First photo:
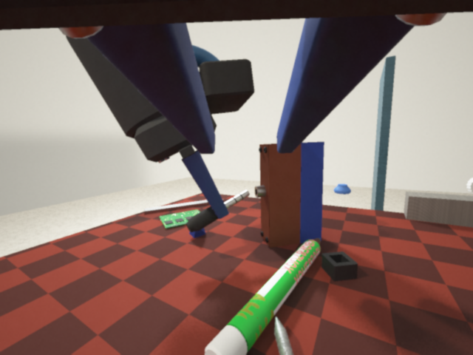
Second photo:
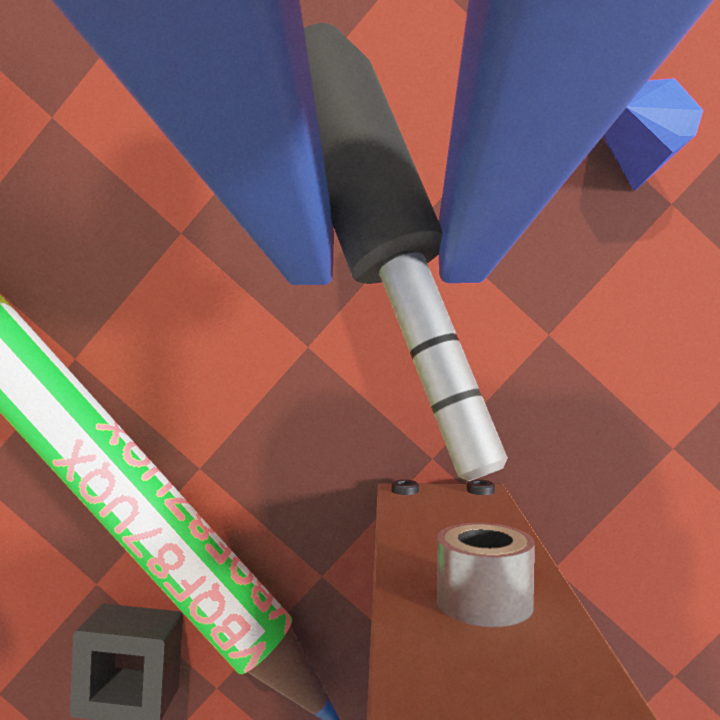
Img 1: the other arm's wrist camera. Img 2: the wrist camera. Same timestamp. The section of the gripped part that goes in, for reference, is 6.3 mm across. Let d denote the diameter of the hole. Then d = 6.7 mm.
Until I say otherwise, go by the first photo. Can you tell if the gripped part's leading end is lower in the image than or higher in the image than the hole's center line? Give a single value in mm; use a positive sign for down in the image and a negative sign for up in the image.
0.1
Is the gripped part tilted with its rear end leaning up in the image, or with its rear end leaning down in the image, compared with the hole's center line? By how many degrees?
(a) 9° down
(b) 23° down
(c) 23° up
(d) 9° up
b
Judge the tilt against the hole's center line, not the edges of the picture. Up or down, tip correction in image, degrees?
Down 23°
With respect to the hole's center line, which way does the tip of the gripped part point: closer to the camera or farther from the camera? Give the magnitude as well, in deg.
16° farther
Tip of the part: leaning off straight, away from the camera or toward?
Away
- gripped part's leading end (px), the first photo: (248, 192)
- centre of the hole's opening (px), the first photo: (256, 191)
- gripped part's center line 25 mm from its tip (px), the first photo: (227, 204)
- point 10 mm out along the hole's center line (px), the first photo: (246, 192)
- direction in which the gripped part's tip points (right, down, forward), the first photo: [0.79, -0.43, 0.45]
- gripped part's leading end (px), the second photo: (485, 474)
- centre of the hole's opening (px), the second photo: (485, 538)
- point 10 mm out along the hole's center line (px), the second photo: (485, 458)
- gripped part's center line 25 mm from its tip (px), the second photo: (412, 292)
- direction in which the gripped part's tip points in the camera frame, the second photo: [0.33, 0.91, -0.24]
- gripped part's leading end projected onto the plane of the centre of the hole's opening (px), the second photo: (485, 538)
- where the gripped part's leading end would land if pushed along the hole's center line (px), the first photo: (256, 191)
